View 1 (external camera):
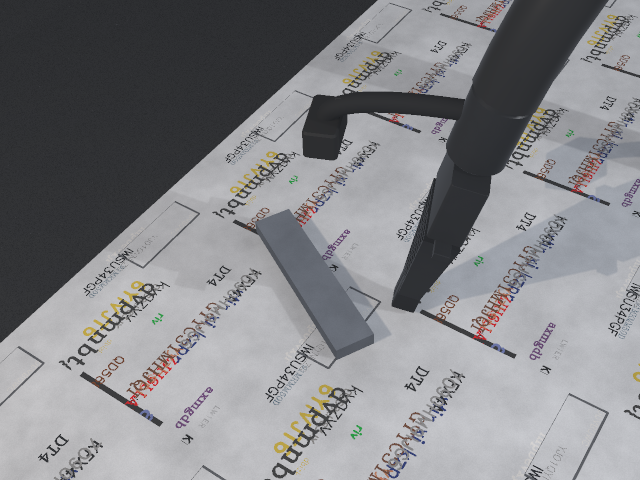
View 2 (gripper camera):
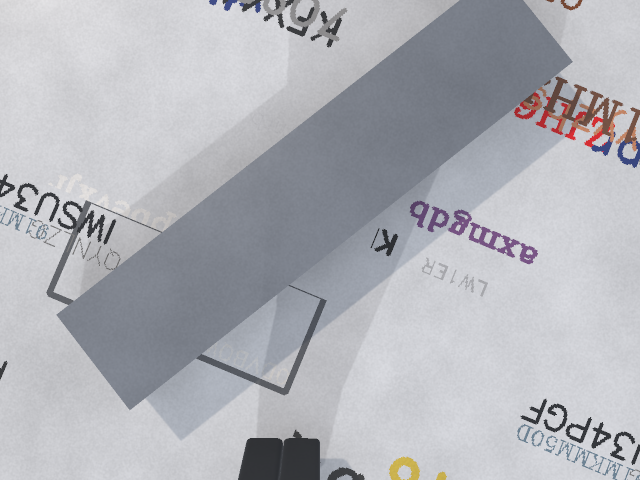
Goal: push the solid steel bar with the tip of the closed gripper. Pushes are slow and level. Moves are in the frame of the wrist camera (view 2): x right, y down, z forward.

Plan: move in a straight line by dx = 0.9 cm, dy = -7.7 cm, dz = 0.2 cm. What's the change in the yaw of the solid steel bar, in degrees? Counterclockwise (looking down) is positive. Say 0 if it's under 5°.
-17

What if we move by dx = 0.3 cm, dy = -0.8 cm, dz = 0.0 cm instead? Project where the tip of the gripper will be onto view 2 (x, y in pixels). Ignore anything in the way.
(292, 438)

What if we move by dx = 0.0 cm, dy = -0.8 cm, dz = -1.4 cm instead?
(279, 459)

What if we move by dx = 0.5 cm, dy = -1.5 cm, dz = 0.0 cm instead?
(300, 415)
